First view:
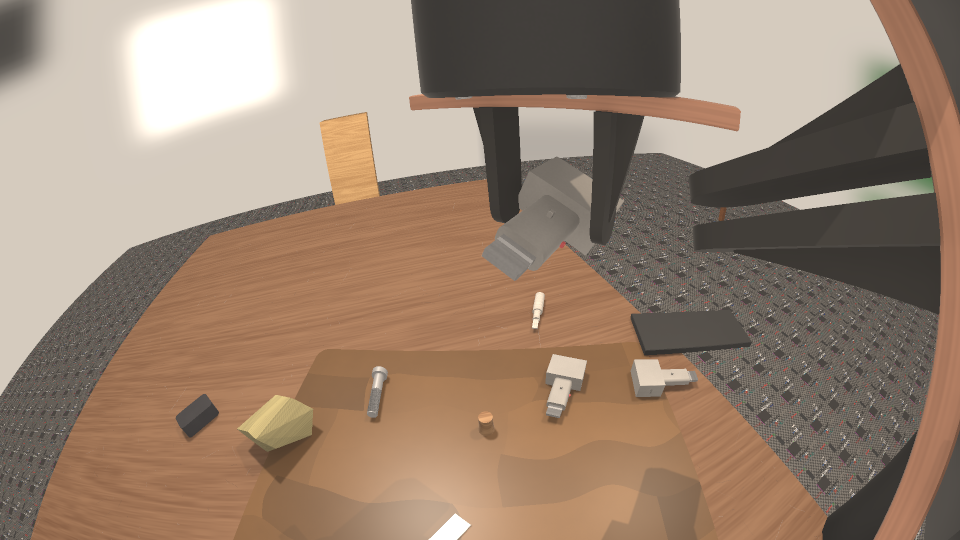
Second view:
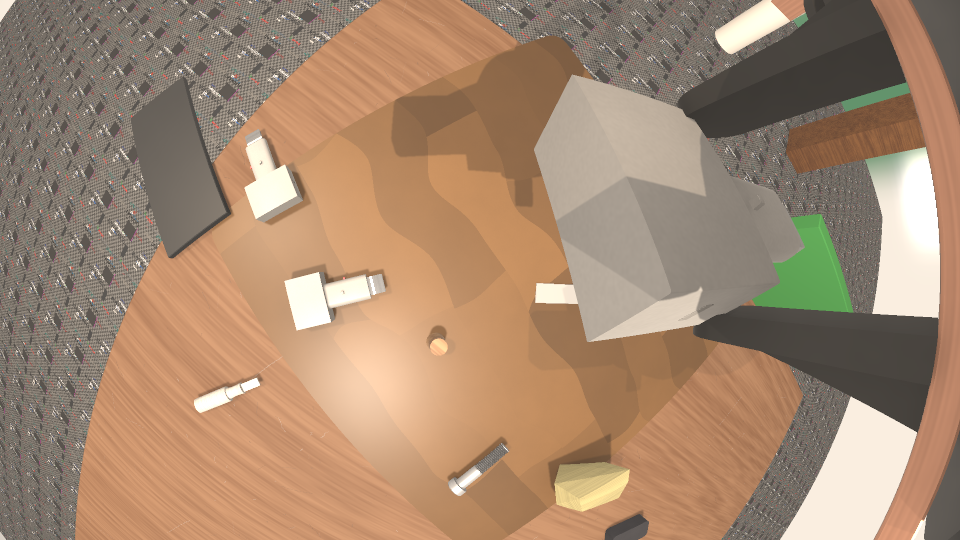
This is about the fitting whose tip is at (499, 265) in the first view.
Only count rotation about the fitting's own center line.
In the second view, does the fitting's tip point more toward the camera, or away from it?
Away

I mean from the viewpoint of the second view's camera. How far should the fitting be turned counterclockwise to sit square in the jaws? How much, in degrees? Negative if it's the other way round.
-26

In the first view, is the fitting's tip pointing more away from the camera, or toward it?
Toward
